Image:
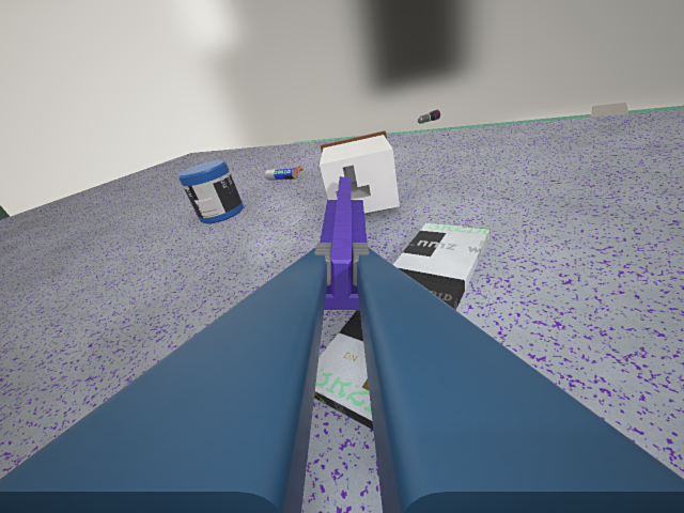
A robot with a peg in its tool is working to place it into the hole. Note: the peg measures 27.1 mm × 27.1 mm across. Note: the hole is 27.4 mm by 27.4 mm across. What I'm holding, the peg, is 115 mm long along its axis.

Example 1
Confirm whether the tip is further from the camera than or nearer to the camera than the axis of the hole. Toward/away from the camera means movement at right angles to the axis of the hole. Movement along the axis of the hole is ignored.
further

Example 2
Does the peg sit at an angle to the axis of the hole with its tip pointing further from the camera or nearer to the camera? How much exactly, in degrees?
0°

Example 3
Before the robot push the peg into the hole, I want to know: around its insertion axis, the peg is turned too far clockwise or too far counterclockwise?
Too far clockwise

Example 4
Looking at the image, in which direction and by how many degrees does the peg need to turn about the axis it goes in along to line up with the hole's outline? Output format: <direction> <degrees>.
counterclockwise 12

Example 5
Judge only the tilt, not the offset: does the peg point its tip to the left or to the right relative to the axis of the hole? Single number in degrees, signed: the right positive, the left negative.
1

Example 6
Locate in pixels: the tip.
[345, 193]

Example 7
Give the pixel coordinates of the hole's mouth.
[351, 183]

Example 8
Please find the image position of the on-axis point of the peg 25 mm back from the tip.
[344, 206]

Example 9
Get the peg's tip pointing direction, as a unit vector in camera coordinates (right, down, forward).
[0.02, -0.53, 0.85]

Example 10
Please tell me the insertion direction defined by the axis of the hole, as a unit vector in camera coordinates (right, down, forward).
[0.00, -0.52, 0.85]

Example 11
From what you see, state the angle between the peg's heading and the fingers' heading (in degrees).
15

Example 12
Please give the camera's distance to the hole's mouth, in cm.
24.6 cm

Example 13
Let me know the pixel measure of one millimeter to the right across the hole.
1.3

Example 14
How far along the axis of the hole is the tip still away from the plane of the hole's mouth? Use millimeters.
Can't tell exactly at this size: about 1 to 27 mm. A closer look would help.

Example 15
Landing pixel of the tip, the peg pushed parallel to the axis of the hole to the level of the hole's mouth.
[344, 186]

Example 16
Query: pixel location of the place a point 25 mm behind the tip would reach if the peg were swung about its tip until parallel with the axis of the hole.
[345, 206]
